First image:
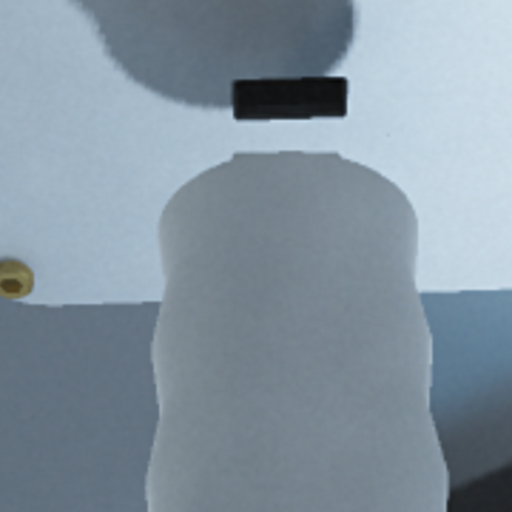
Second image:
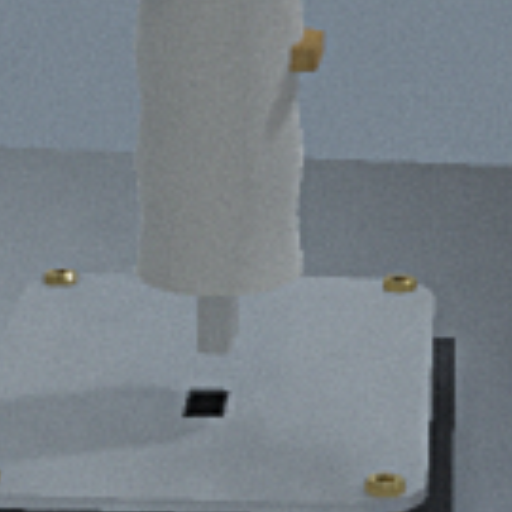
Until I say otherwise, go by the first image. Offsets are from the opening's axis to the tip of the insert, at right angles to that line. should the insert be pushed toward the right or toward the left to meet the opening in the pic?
toward the right
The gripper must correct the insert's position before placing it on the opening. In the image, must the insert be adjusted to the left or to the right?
To the right
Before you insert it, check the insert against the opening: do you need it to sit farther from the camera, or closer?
Closer
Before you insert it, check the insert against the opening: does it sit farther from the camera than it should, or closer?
Farther
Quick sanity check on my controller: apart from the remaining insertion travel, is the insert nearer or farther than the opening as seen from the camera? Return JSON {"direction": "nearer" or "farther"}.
{"direction": "farther"}
